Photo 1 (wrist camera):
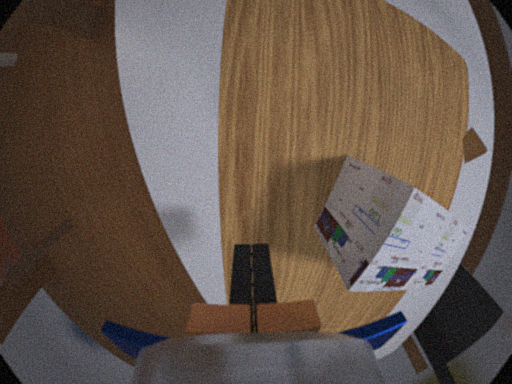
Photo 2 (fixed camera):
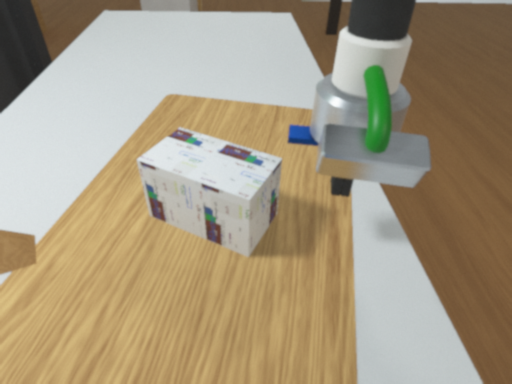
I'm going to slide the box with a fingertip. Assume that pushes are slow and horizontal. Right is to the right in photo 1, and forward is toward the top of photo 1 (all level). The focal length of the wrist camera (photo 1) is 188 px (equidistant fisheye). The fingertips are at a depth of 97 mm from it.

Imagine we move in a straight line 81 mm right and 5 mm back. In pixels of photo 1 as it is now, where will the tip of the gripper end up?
[375, 251]

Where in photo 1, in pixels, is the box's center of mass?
[400, 229]

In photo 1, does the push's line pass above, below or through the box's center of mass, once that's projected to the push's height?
Through it

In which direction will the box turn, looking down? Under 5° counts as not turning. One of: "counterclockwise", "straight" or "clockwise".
straight

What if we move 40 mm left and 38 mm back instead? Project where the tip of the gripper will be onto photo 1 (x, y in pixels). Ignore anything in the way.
[193, 297]

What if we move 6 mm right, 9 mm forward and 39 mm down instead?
[259, 210]

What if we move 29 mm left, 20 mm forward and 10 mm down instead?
[197, 217]

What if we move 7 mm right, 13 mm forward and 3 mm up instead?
[265, 242]

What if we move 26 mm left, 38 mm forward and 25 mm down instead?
[204, 177]

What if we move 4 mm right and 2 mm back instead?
[259, 261]

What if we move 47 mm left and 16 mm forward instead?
[162, 233]

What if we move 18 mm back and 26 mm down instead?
[251, 253]
